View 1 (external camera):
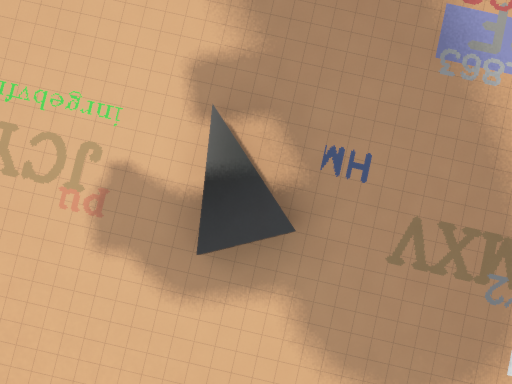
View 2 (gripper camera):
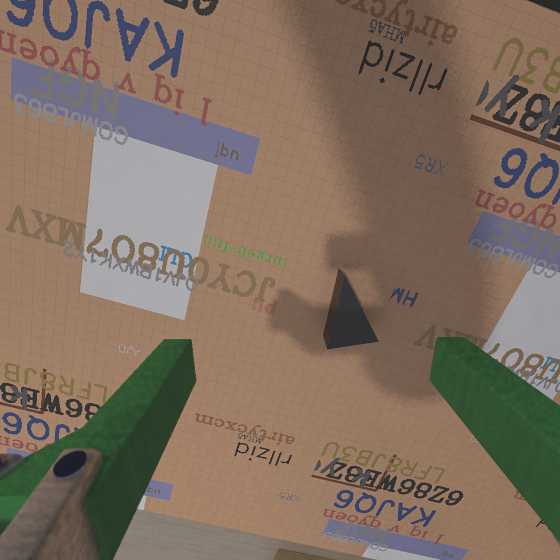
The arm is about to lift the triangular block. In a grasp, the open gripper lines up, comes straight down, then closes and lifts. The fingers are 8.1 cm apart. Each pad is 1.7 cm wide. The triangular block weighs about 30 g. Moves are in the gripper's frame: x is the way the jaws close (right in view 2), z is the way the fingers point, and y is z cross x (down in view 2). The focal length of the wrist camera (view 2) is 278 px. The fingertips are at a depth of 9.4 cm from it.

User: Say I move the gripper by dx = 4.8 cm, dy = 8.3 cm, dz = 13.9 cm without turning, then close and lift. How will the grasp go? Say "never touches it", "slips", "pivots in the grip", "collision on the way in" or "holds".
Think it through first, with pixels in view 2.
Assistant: Open fingertips: [302, 353] and [391, 352]
Their height above the table: 1.1 cm
Way in: clear.
Between the pads: nothing. They close 0.3 cm to the side of it.
Answer: never touches it

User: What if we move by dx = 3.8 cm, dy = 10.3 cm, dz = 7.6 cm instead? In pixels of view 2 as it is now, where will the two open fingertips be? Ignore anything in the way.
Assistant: [294, 426] and [409, 425]

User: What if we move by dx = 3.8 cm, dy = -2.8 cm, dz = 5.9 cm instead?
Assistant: [296, 248] and [454, 246]

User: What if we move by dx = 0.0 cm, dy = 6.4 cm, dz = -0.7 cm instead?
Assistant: [205, 518] and [417, 518]

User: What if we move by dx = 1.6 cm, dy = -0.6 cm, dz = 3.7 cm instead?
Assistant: [251, 304] and [426, 302]

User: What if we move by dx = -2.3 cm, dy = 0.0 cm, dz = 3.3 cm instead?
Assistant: [166, 320] and [344, 319]

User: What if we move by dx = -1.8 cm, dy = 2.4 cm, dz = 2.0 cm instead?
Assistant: [173, 384] and [359, 383]

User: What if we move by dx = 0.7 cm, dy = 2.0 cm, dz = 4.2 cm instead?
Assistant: [236, 348] and [396, 347]

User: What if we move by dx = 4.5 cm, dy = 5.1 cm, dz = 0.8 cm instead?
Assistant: [318, 454] and [512, 454]
